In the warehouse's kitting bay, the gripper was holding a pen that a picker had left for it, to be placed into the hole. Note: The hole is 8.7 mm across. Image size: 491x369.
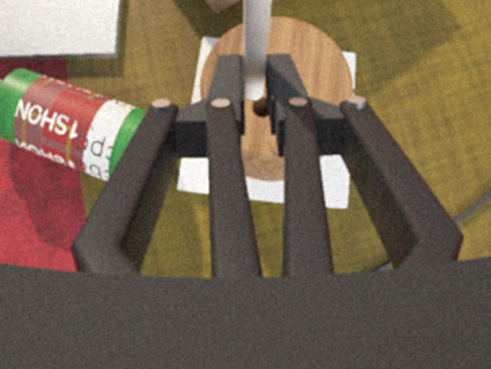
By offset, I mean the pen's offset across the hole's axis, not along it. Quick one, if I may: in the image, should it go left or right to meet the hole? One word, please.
right
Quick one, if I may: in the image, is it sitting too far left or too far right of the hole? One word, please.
left
